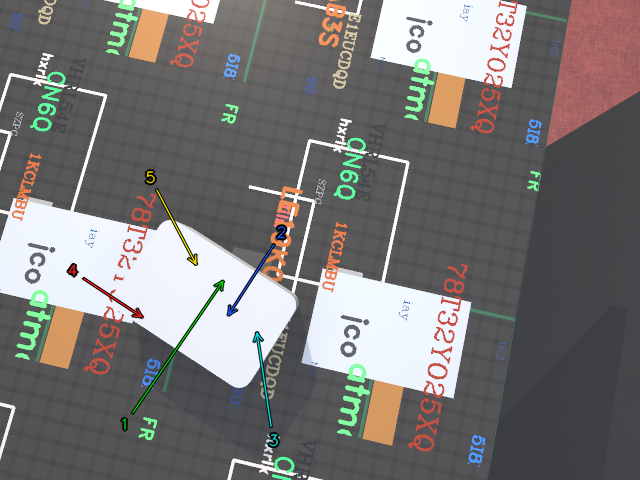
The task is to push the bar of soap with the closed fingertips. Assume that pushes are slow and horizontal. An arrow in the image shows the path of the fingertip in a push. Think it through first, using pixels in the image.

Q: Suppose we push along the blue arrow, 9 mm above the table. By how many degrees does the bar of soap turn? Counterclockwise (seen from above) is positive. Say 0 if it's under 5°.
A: Center of mass: (210, 301)
Path: (274, 244) to (228, 314)
Looking along the push, its line passes 13 mm left of the center of mass.
Pushing on the left turns it clockwise.
Answer: -27
